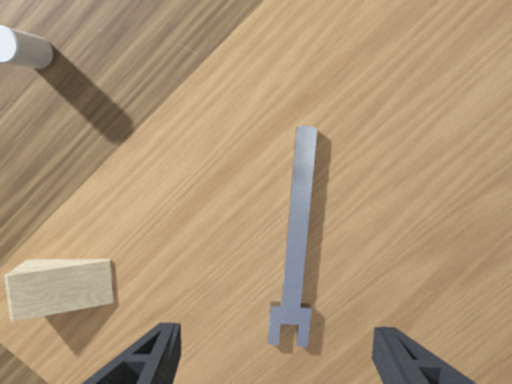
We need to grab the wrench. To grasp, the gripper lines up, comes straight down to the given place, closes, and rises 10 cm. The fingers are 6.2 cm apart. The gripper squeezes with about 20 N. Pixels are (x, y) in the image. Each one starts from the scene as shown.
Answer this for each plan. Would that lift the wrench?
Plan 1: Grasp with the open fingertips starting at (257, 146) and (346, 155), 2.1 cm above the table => No.
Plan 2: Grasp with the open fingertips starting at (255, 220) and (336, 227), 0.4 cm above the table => Yes.
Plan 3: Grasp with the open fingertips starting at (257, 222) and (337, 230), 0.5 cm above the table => Yes.
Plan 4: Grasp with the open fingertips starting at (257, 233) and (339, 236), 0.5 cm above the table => Yes.
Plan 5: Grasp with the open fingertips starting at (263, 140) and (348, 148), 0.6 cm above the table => Yes.
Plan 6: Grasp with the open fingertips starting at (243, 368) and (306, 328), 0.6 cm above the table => No.
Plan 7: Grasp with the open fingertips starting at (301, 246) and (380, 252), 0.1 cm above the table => No.
